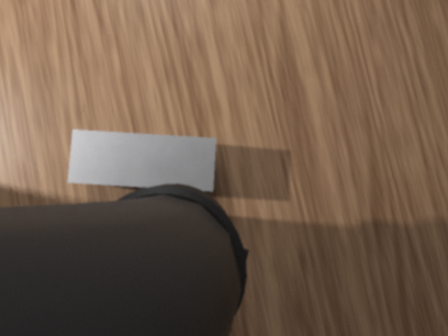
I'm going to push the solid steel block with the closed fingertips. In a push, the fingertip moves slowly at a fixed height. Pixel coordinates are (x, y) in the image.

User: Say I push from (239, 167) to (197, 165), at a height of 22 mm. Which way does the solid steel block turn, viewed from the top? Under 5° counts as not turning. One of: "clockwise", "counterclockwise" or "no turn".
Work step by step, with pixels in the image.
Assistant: In the image, it goes mostly left.
The center of mass is at (147, 161).
The push's line passes through the center of mass.
Pushing left, through the center of mass, slides it with almost no turn.
Answer: no turn
